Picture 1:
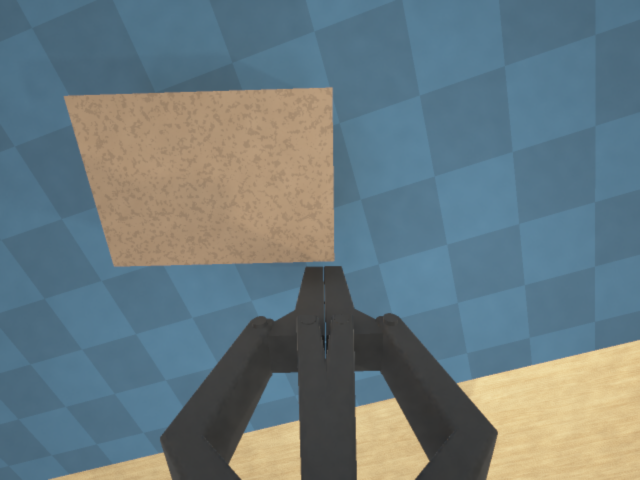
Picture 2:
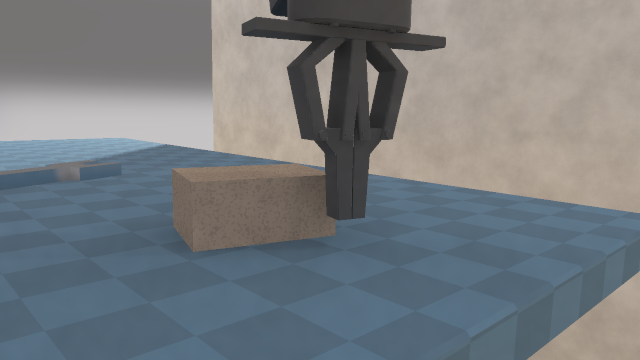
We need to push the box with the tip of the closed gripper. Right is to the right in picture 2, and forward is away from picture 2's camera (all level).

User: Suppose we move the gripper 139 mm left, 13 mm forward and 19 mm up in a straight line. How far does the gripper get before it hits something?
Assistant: About 22 mm
